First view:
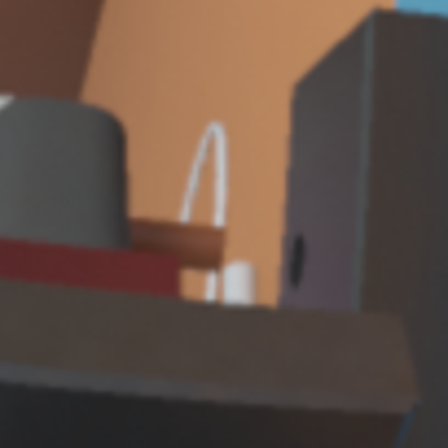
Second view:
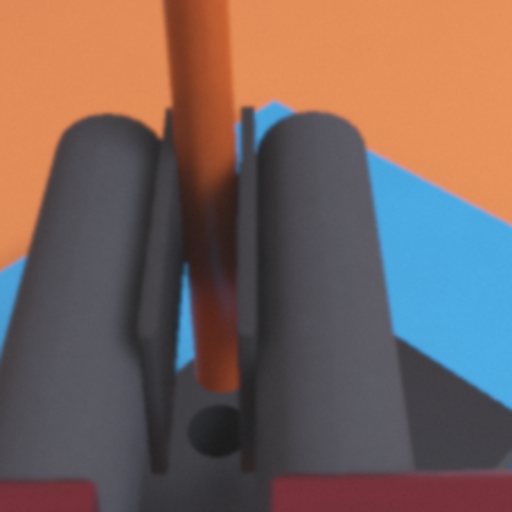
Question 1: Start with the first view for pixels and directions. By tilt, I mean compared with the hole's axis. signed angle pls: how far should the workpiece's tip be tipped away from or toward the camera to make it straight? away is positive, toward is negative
+3°
